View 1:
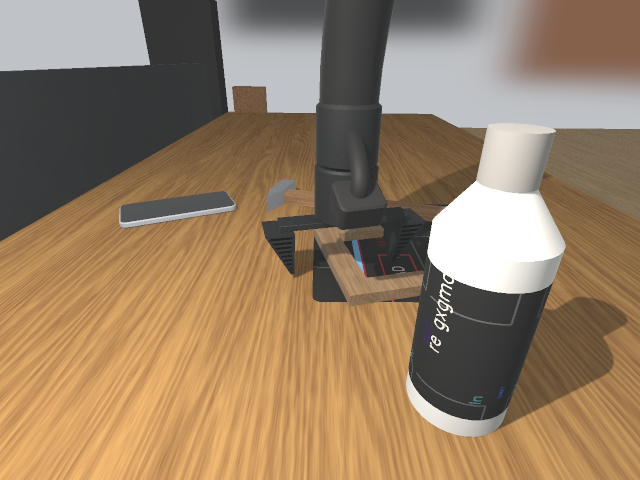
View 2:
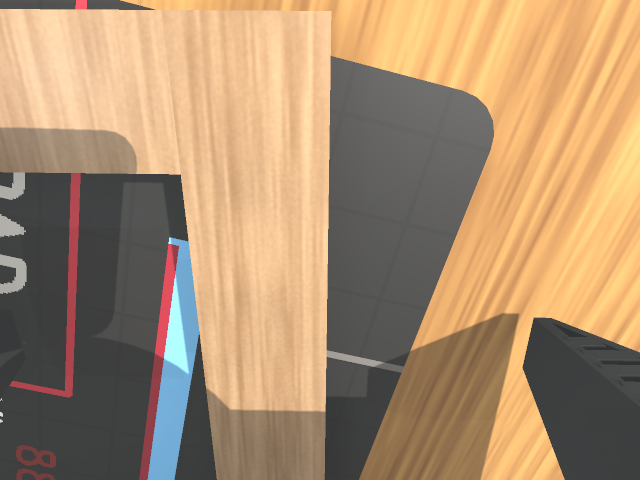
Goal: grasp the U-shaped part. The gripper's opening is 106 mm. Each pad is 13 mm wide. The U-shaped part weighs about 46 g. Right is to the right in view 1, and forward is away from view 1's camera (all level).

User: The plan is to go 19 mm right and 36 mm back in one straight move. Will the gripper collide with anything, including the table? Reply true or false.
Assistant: true
